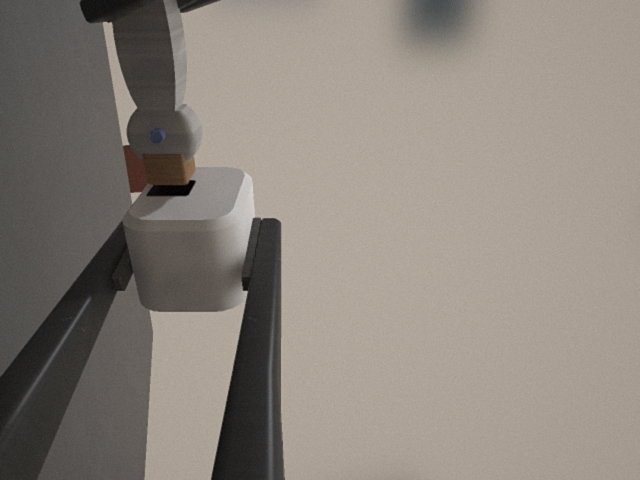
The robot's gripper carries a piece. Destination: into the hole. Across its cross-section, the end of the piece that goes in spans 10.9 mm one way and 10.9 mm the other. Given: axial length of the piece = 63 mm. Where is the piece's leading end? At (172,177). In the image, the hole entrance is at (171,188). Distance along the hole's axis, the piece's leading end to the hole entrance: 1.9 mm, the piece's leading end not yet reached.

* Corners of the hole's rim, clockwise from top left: (156,180), (197,180), (187,196), (144,196)
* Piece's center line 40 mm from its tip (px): (148,19)
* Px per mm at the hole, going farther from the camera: 1.4
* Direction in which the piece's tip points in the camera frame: [0.00, 0.87, 0.49]
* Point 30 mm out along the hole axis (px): (153,74)
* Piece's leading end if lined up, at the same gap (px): (170,181)
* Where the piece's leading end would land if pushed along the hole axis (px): (173,184)
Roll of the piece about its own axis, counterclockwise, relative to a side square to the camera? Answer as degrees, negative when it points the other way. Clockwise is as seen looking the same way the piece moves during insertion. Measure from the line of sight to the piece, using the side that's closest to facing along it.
-18.7
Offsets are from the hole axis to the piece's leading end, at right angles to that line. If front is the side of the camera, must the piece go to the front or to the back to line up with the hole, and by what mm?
To the front, 2.7 mm.
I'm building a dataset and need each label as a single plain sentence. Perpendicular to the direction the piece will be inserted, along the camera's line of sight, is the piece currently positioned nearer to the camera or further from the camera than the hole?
It is positioned further from the camera.
